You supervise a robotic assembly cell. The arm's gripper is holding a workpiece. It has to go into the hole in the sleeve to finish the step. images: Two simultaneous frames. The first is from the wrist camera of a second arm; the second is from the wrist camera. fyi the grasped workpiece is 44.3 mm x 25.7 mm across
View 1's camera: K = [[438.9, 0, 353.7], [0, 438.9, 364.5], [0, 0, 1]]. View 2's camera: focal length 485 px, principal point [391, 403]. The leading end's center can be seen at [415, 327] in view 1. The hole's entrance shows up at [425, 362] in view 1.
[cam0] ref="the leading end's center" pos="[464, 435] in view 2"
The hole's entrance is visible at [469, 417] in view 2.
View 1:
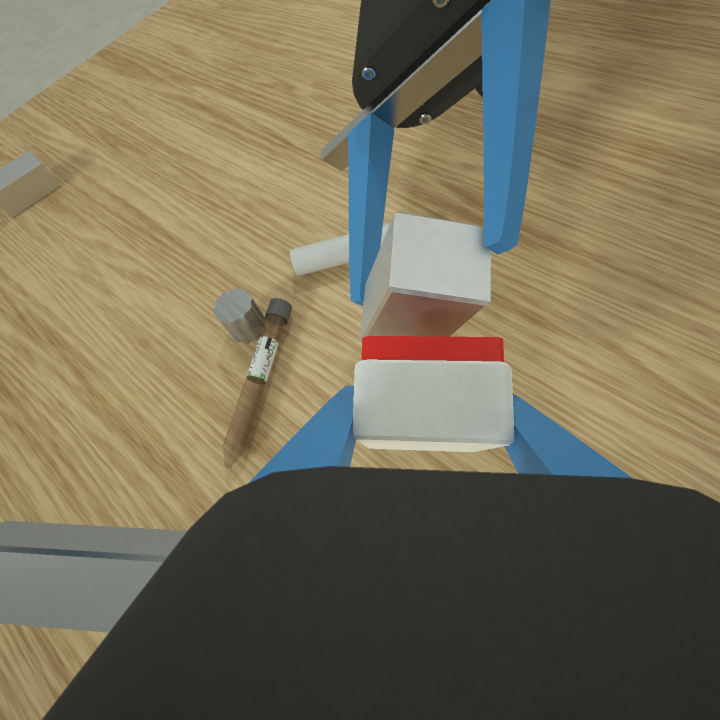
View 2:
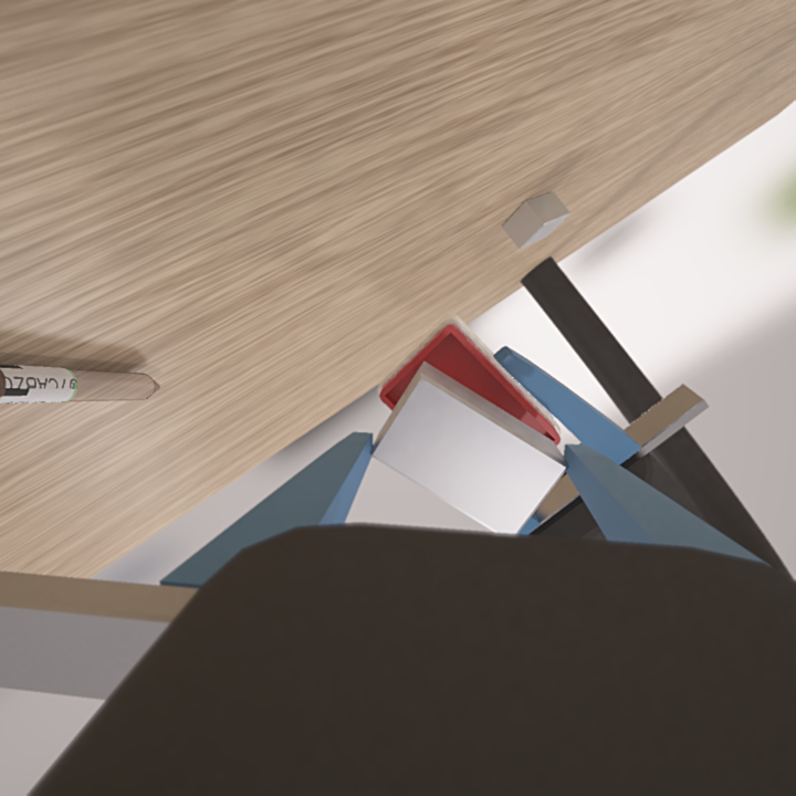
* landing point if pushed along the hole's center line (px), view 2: [463, 424]

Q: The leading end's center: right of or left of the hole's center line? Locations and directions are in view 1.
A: left
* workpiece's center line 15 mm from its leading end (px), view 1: [417, 280]
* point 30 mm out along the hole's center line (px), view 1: [425, 265]
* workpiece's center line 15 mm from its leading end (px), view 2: [466, 451]
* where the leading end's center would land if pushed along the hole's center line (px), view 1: [414, 361]

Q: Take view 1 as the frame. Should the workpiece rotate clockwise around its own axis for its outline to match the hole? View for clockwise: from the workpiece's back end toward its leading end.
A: yes

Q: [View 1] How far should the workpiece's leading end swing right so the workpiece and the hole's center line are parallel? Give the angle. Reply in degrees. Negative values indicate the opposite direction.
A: 2.6

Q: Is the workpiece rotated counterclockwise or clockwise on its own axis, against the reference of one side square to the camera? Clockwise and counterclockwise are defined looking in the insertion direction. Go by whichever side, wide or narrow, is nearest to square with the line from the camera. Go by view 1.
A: counterclockwise

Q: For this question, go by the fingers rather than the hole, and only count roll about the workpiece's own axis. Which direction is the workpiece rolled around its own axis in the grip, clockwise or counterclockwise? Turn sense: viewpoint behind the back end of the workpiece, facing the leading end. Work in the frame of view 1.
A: clockwise
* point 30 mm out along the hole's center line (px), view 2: [474, 453]

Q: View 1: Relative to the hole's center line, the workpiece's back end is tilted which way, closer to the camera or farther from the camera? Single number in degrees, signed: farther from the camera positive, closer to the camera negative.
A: 2.7

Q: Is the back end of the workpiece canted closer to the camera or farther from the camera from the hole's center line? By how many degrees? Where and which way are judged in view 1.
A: 2.7° farther

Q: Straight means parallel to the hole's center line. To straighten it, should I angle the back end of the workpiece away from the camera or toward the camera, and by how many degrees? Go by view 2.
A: Away from the camera, 3.7 degrees

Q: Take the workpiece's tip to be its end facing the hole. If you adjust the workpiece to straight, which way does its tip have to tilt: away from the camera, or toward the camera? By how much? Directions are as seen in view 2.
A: Toward the camera, 3.7 degrees

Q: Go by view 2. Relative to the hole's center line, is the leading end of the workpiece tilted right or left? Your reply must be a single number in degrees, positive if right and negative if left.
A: -0.7
